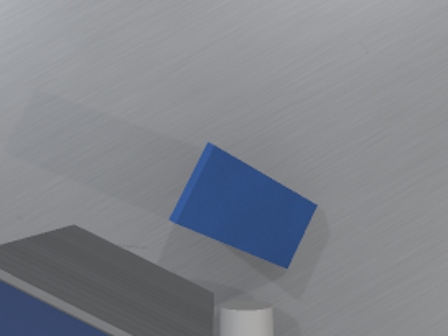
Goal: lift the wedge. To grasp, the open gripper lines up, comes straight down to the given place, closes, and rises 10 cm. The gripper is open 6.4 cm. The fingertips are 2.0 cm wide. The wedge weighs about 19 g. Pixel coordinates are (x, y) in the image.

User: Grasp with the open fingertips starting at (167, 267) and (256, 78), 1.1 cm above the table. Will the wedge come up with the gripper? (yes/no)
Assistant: yes
